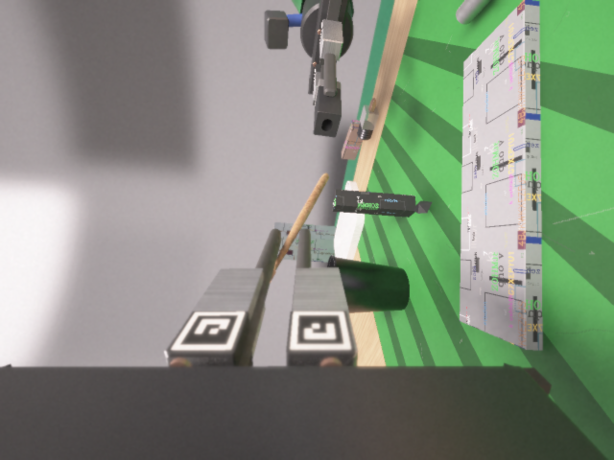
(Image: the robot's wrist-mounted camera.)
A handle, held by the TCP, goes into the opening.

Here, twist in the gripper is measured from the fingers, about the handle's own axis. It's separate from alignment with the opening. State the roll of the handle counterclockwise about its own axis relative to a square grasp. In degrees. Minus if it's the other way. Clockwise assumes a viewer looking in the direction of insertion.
-27

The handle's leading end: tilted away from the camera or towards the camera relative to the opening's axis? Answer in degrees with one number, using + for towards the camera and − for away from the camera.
-12

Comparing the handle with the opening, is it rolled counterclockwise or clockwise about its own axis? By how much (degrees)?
17° clockwise

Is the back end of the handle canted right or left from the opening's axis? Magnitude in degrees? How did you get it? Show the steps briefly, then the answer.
Leading end at [325, 175]
50 mm back along its center line: [301, 219]
If it were straight, that would be at [325, 231]
The difference has a component of 23.3 px left
At about 1.47 px/mm, that's 23.3 / 1.47 = 15.9 mm
Its back end leans asin(15.9 / 50) = 19° that way, so its leading end points right
=> 19° left

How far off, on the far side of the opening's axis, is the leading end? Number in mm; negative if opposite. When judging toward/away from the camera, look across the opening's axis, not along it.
4.1

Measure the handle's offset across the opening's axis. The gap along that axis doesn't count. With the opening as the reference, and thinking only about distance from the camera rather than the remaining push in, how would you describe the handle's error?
Further from the camera than the target
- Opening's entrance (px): [326, 125]
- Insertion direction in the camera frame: [0.05, -0.86, 0.51]
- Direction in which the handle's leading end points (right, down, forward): [0.37, -0.69, 0.62]
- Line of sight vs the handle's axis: 41°
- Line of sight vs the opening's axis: 39°
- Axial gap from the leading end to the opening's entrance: 54.2 mm
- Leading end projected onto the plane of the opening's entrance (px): [326, 129]
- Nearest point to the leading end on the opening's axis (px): [326, 172]
